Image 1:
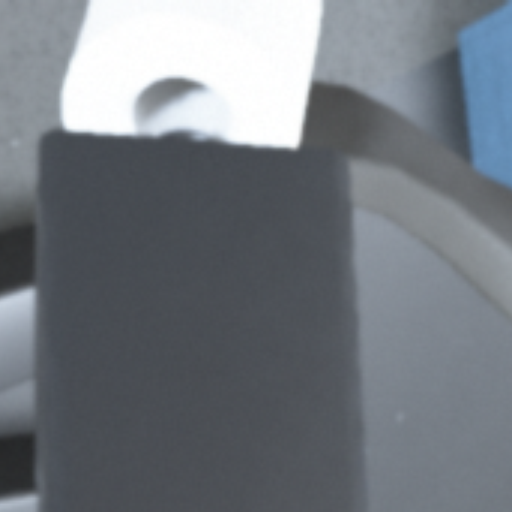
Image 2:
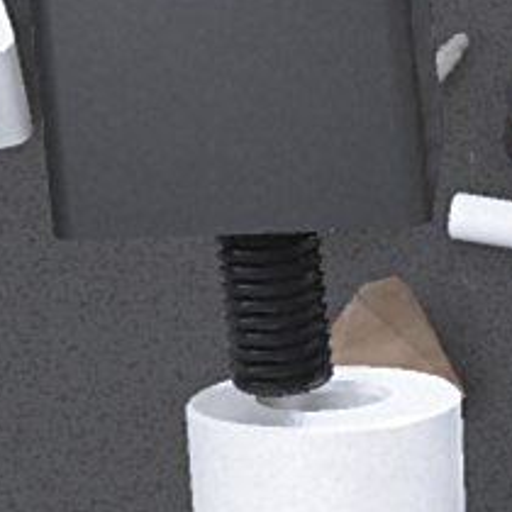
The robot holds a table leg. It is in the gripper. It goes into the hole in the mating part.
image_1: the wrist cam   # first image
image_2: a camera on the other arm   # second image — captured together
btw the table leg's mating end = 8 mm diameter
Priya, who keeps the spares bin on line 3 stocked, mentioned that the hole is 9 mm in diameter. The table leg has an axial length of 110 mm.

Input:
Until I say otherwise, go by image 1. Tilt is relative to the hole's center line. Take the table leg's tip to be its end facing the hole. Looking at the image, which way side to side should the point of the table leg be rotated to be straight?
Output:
Right

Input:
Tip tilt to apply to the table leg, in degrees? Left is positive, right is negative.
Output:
-8.6°

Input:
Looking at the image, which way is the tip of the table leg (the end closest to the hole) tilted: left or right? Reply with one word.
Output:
left

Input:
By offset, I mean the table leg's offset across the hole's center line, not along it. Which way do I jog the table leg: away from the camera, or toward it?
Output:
toward

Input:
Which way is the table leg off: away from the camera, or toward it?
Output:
away

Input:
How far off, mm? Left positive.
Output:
-1 mm

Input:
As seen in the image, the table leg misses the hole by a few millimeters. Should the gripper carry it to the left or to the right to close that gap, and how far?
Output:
To the left, 1 mm

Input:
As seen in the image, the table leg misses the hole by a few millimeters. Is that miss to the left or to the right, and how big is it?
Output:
To the right, 1 mm
